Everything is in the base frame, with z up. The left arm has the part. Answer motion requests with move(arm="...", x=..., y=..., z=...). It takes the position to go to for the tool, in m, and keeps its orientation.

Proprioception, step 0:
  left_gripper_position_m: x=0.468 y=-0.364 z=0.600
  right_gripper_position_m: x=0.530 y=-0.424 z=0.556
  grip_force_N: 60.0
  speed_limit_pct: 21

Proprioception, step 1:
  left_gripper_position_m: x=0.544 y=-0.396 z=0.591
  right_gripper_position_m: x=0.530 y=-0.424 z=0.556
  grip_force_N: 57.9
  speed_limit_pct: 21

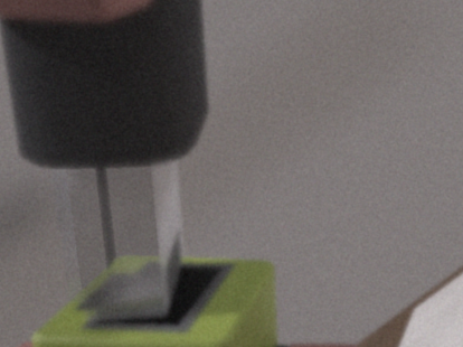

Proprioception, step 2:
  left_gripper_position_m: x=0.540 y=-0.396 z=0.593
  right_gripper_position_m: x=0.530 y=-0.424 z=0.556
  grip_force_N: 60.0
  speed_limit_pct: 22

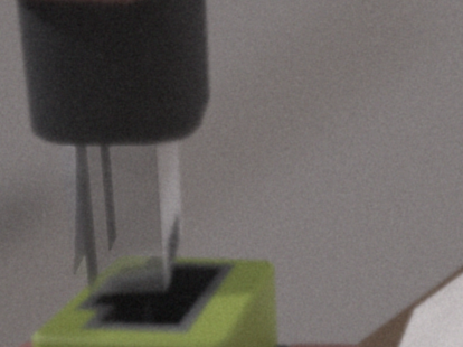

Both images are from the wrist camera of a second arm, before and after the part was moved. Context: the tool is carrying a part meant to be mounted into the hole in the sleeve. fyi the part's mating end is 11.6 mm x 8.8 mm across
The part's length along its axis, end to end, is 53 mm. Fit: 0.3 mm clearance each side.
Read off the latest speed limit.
22%
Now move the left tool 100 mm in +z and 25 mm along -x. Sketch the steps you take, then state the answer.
Now at x=0.540 y=-0.396 z=0.593
Move by x=-0.025 y=0.000 z=0.100
x: 0.540 - 0.025 = 0.515
y: -0.396 + 0.000 = -0.396
z: 0.593 + 0.100 = 0.693
So: move(arm="left", x=0.515, y=-0.396, z=0.693)
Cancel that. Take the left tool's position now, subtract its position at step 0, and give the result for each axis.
x=0.072 y=-0.032 z=-0.007
